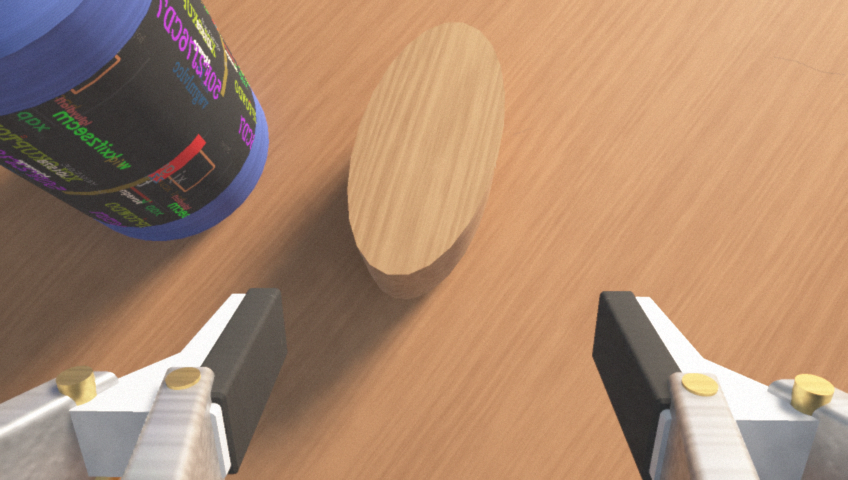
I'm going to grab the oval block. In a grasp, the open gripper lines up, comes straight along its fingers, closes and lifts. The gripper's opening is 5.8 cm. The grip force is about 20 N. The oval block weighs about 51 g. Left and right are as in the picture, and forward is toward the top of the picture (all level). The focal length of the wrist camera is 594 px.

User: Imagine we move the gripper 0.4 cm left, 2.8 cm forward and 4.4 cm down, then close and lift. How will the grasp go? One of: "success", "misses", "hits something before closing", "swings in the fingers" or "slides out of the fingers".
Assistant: slides out of the fingers
